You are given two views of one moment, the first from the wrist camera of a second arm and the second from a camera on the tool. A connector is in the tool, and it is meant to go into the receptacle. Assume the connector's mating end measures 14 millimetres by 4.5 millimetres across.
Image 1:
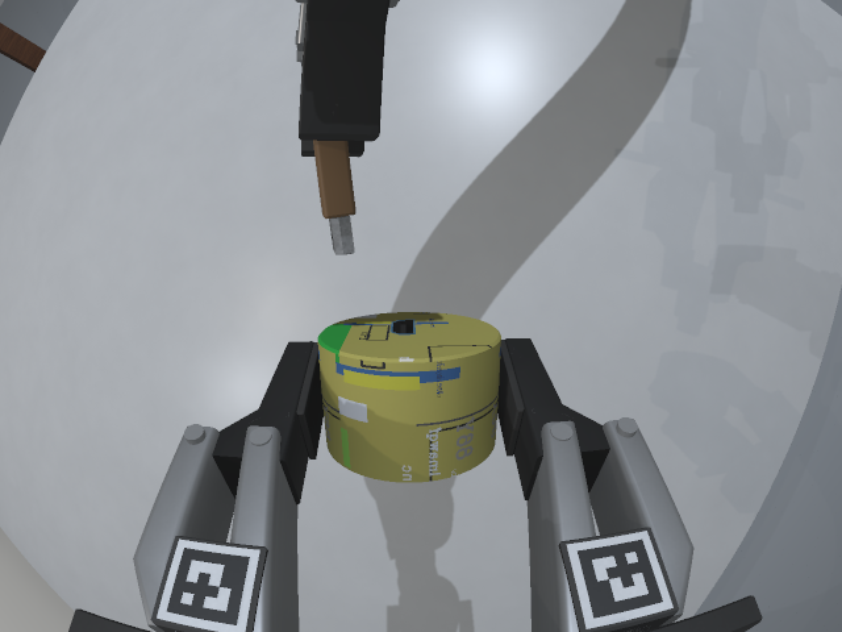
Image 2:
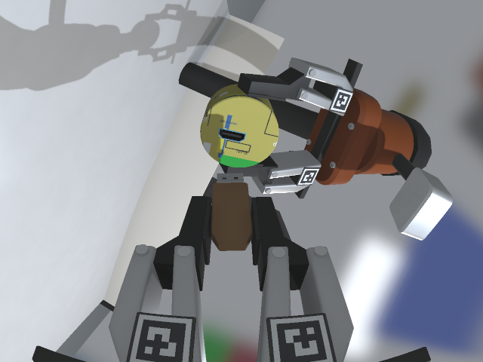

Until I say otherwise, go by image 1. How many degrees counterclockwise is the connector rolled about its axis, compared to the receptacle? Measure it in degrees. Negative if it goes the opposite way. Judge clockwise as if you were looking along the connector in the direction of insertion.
12
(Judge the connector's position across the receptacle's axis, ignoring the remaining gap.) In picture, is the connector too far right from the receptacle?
No
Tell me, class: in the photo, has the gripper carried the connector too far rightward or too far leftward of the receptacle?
It has carried it too far leftward.
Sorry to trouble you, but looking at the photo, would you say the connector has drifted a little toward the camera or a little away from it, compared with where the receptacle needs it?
toward
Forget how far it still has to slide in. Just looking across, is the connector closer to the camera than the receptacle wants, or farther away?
closer
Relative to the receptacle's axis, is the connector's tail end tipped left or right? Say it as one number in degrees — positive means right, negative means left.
-6
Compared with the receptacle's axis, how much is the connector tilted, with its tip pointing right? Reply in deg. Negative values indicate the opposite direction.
6
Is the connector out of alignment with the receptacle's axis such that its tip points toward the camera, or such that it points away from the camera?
Away
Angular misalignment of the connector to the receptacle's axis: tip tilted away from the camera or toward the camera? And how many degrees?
3 degrees away
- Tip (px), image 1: (343, 251)
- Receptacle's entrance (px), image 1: (403, 326)
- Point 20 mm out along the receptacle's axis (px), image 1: (401, 250)
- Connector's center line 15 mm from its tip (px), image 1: (335, 191)
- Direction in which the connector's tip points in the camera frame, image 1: [0.11, 0.95, 0.28]
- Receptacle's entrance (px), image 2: (231, 135)
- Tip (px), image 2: (230, 176)
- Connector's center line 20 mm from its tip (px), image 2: (230, 203)
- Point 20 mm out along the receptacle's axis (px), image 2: (231, 152)
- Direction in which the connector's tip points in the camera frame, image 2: [-0.05, -0.67, 0.74]
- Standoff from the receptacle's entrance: 20.1 mm
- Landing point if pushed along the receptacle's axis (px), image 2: (230, 157)
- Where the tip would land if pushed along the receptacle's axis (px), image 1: (346, 330)
